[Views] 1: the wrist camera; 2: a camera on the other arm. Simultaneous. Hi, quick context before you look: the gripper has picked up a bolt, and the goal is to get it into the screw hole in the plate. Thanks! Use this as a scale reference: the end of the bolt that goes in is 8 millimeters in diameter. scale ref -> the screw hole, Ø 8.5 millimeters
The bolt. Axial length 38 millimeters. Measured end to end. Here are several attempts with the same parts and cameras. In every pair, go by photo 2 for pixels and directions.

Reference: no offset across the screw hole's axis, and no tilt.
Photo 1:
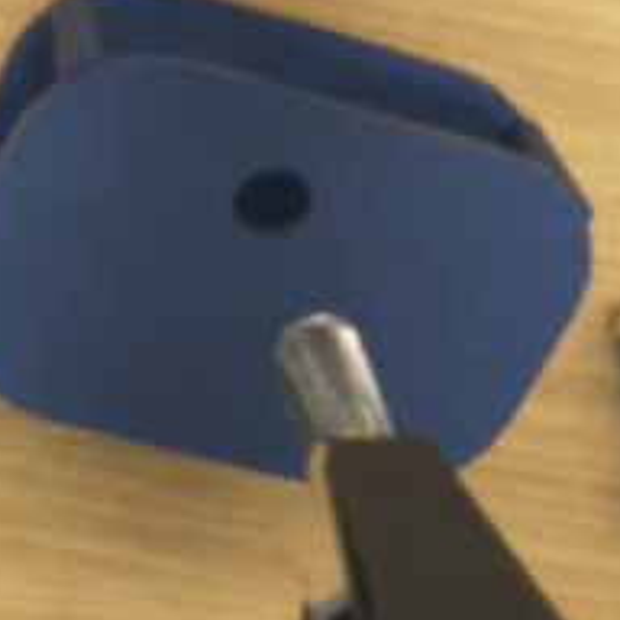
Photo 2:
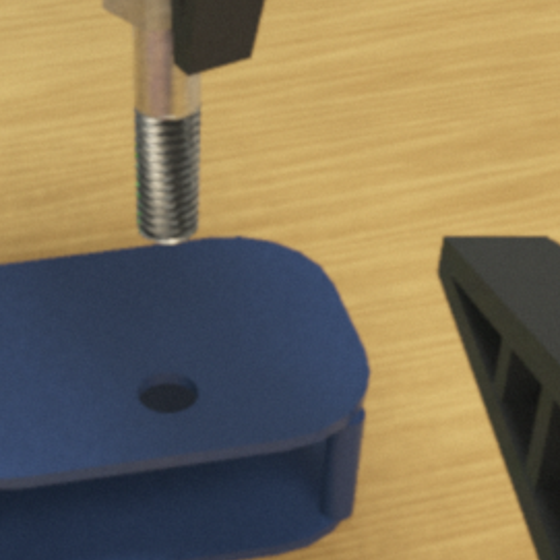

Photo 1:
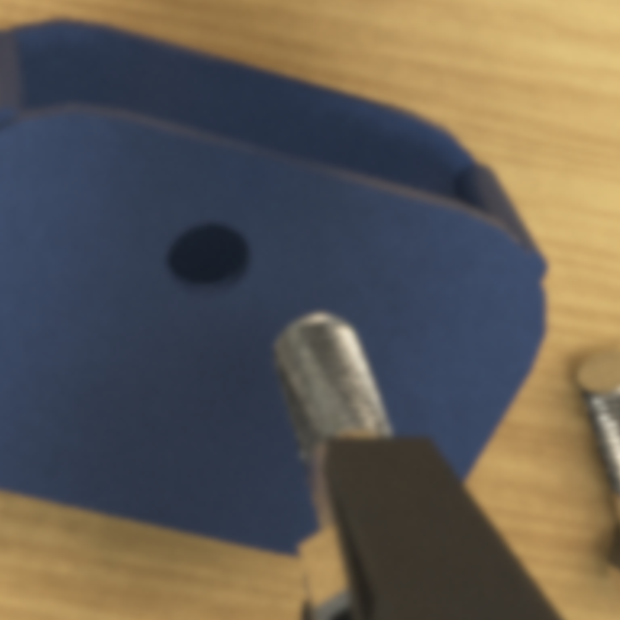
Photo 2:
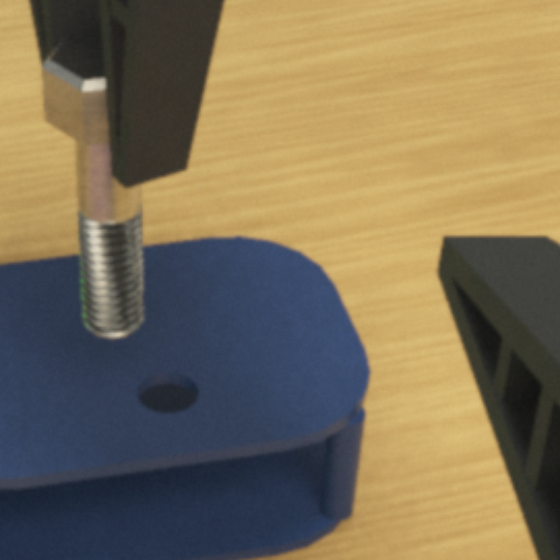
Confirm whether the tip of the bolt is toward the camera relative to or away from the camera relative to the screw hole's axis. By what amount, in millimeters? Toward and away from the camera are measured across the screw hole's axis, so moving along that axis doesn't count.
toward, 3.4 mm

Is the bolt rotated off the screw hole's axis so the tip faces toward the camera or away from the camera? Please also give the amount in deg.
toward, 0.2°

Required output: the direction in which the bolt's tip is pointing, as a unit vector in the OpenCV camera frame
[0.04, 0.72, 0.69]

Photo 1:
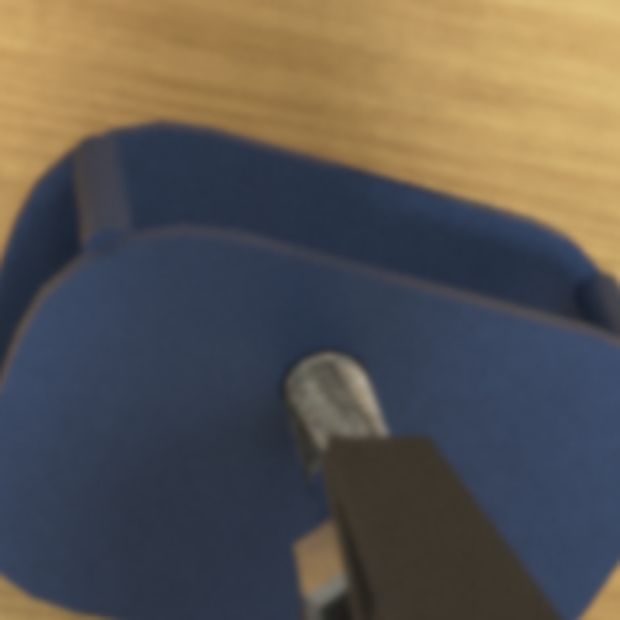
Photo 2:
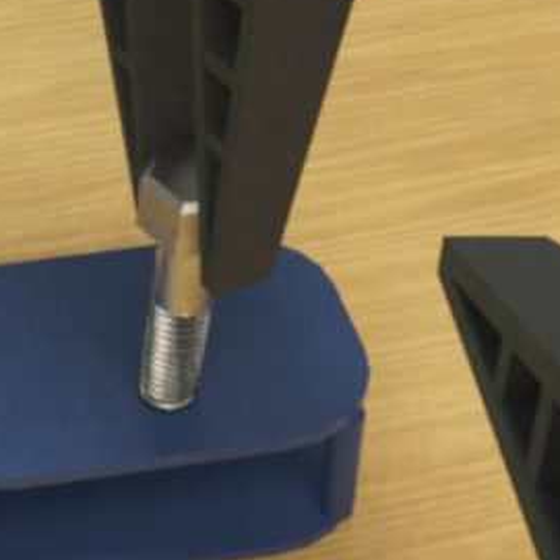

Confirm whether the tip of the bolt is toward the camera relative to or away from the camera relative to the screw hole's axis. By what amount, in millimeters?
0.0 mm

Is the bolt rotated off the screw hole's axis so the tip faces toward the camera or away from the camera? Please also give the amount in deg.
away, 5.4°

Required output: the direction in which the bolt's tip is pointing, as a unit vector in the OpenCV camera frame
[-0.06, 0.65, 0.76]

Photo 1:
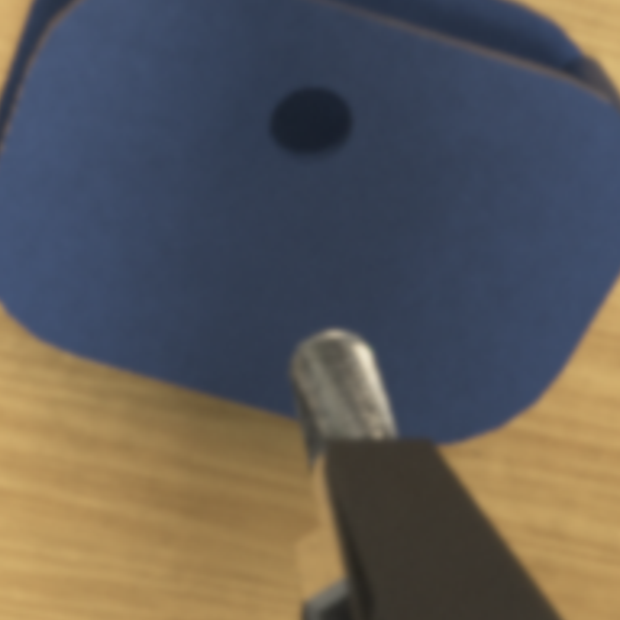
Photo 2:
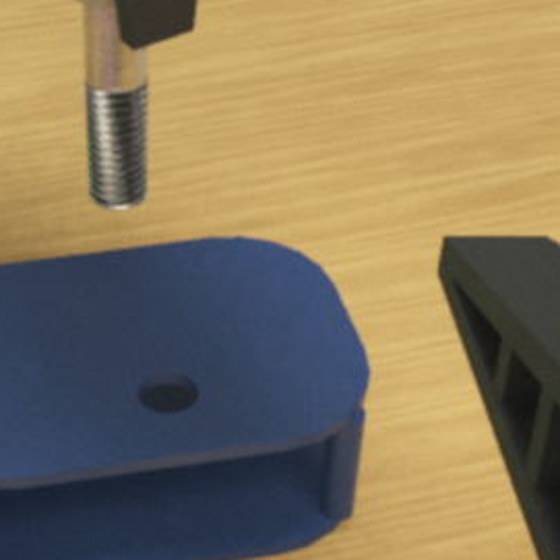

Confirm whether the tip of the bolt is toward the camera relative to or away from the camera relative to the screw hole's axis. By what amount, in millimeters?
away, 11.4 mm

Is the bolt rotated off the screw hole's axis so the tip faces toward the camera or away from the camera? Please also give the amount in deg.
away, 1.3°

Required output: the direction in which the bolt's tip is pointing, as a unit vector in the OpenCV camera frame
[0.03, 0.70, 0.71]

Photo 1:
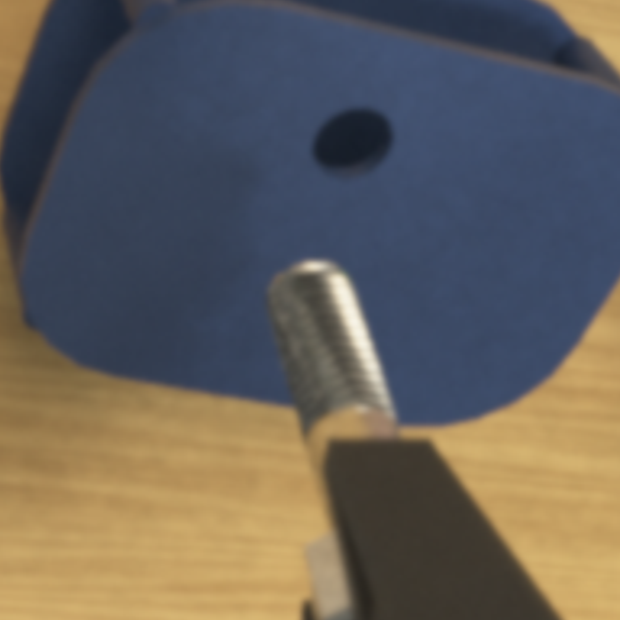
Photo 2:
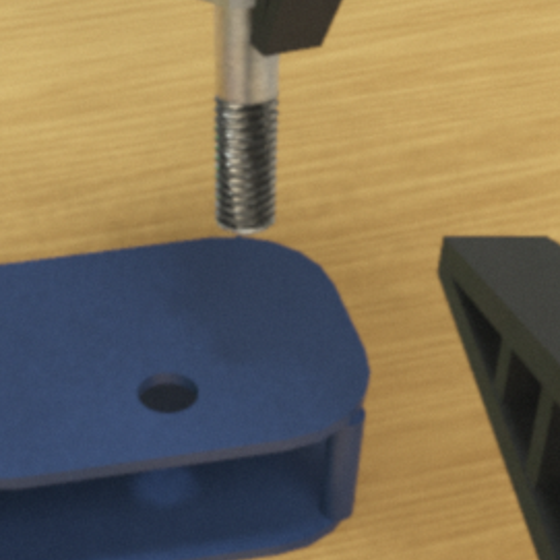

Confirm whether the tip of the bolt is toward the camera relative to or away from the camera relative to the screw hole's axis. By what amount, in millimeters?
away, 5.9 mm

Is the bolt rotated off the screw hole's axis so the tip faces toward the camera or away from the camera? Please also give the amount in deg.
toward, 7.7°

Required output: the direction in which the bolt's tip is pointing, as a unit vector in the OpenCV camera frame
[0.06, 0.80, 0.59]

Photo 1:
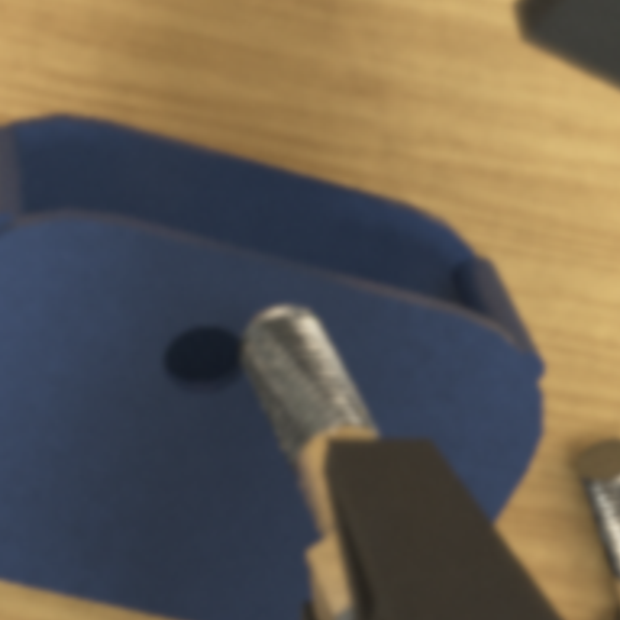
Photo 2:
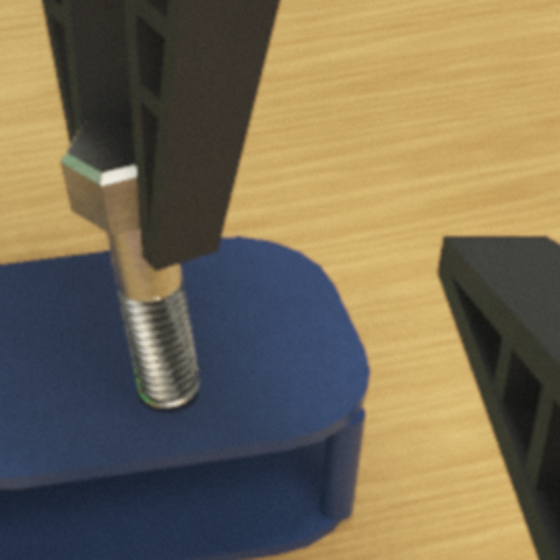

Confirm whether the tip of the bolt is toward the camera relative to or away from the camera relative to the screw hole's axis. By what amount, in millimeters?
toward, 10.8 mm

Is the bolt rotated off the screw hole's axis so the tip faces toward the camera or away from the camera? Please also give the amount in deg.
away, 2.1°

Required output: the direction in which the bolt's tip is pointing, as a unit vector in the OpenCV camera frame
[0.18, 0.69, 0.71]
